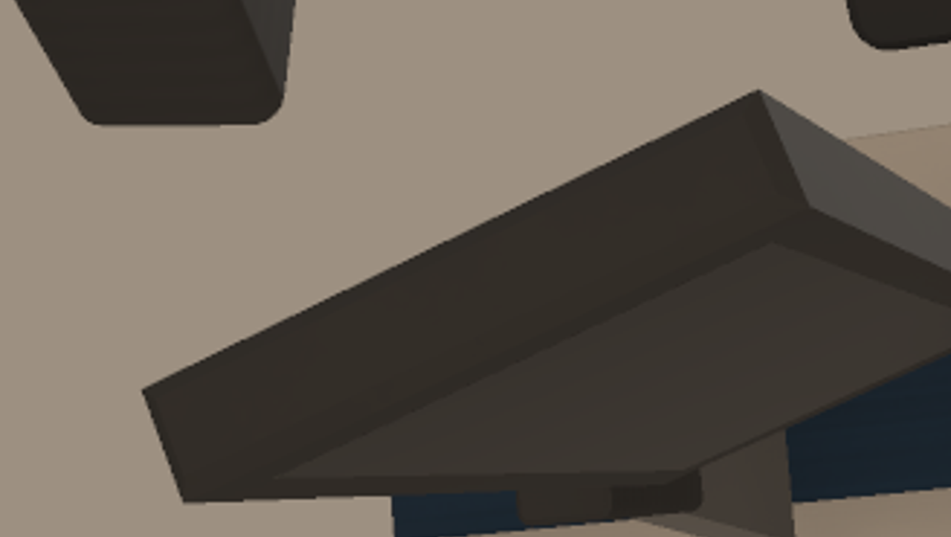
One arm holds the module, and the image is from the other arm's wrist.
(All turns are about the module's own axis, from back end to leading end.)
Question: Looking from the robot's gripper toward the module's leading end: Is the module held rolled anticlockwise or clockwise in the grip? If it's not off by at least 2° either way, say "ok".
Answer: Clockwise
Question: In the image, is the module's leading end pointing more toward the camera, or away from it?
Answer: Toward
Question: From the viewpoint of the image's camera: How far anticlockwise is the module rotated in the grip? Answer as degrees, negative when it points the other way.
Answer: +17.9
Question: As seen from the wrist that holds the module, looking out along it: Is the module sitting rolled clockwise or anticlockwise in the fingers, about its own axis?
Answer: Clockwise
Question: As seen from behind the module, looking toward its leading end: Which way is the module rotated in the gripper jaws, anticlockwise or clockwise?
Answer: Clockwise
